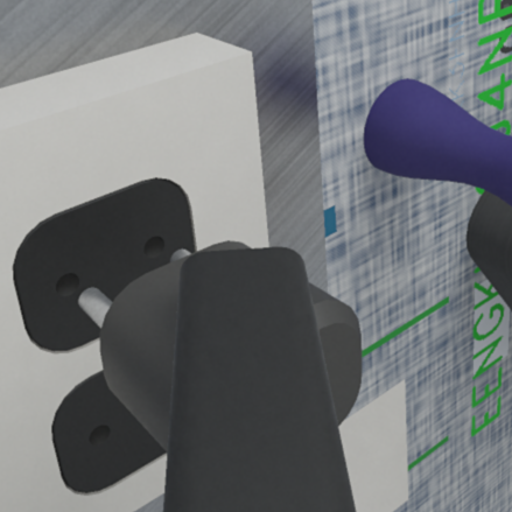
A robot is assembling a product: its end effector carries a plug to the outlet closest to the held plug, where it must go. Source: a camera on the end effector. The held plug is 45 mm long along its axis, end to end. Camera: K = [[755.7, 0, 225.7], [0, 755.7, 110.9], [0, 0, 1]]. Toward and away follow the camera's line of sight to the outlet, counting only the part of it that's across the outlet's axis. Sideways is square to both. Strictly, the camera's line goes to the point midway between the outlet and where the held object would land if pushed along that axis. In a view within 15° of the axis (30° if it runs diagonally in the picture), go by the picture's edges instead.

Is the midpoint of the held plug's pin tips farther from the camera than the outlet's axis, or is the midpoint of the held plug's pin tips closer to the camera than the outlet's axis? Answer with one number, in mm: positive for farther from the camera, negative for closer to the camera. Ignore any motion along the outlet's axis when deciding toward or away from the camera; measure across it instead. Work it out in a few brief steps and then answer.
Tip at (135, 277), outlet at (112, 265)
Gap along the axis ≈ 10.3 mm
Pushed straight in, it lands at (110, 254)
Its miss has a component of 8.4 px closer to the camera
Scale that way ≈ 4.03 px/mm
Offset = 8.4 / 4.03 = 2.1 mm
Answer: -2.1

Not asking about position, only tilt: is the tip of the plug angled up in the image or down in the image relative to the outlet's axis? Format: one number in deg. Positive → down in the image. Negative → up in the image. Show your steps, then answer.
Tip at (135, 277)
10 mm back along its center line: (163, 300)
If it were straight, that would be at (161, 302)
The difference has a component of 2.8 px up in the image
At about 5.88 px/mm, that's 2.8 / 5.88 = 0.5 mm
Its rear end leans asin(0.5 / 10) = 3° that way, so its tip points down in the image
Answer: 3

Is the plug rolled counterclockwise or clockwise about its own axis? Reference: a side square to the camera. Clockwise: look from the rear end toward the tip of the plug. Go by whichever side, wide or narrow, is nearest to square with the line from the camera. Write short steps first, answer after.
Across its tip, its midline runs from (78, 302) to (187, 255)
Square to the camera, that would run from (94, 329) to (174, 228)
So it's rolled about 35° clockwise
Answer: clockwise

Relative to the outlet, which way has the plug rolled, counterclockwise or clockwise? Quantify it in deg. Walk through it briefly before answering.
Across its tip, its midline runs from (78, 302) to (187, 255)
Matched to the outlet, that would run from (78, 304) to (187, 253)
So it's rolled about 2° clockwise
Answer: 2° clockwise
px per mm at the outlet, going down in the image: 5.2
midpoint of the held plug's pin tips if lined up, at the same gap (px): (136, 288)
